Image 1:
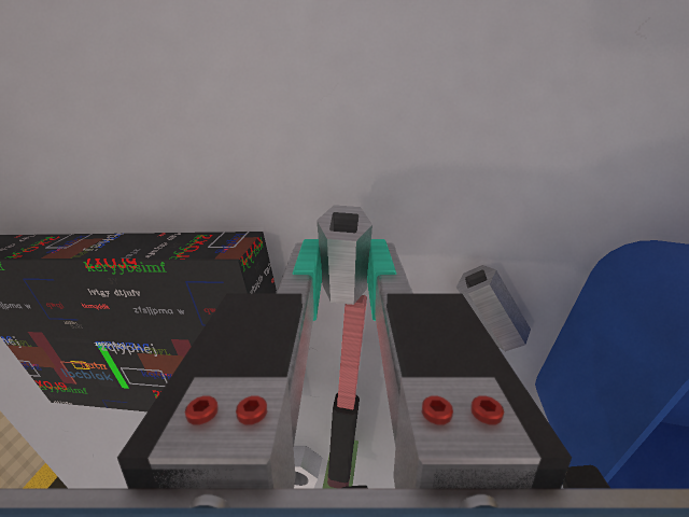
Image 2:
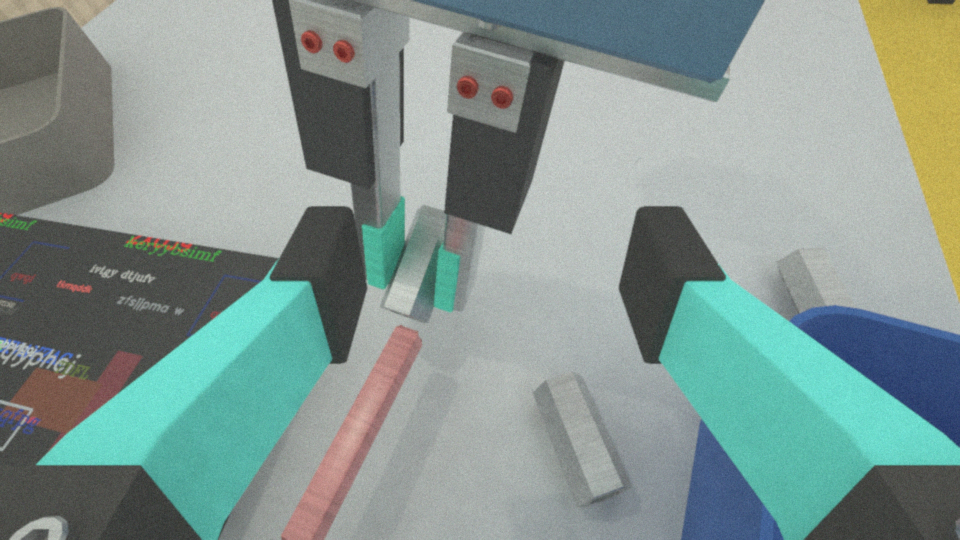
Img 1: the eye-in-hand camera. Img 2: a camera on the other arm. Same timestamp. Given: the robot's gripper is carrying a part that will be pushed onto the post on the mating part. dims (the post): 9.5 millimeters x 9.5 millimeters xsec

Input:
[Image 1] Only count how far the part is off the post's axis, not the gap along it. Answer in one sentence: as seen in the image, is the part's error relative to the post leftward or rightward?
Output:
Its error is leftward.
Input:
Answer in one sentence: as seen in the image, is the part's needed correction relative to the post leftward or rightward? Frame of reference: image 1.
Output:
Its needed correction is rightward.
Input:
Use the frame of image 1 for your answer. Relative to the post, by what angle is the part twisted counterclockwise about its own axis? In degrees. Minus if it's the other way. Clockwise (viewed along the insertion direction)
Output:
4
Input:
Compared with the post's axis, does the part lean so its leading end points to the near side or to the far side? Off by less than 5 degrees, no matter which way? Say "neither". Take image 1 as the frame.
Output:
Far side
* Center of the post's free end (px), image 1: (356, 298)
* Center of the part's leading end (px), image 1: (344, 287)
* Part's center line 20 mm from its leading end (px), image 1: (344, 259)
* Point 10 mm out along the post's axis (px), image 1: (358, 280)
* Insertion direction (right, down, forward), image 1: [-0.06, 0.86, 0.51]
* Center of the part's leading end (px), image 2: (403, 315)
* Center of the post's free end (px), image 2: (411, 332)
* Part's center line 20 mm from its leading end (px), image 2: (421, 266)
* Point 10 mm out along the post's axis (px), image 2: (422, 309)
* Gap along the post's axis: 5 mm
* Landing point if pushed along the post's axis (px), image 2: (397, 326)
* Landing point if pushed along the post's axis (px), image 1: (343, 296)
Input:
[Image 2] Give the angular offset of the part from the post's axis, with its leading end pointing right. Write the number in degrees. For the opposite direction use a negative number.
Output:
8
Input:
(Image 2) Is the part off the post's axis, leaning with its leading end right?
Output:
Yes
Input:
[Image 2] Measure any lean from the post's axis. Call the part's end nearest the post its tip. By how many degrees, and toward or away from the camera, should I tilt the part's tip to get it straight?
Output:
19 degrees, toward the camera.
